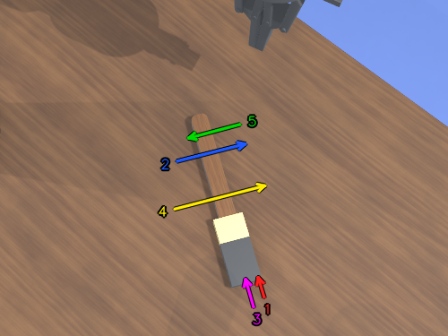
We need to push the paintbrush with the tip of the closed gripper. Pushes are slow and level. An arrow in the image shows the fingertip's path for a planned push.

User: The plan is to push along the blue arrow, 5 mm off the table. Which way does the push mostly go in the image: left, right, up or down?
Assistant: right

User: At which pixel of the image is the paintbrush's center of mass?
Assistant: [224, 207]

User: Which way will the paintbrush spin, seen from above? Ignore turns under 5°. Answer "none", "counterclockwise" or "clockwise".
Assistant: clockwise
